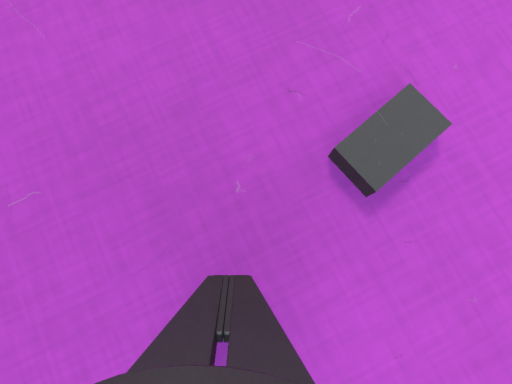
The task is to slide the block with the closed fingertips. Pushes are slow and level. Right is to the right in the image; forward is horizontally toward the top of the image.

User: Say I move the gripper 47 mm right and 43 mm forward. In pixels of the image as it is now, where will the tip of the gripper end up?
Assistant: (351, 164)

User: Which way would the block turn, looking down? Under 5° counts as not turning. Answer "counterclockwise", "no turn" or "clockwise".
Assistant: no turn

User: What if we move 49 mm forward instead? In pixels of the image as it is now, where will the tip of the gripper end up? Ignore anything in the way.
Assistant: (231, 150)
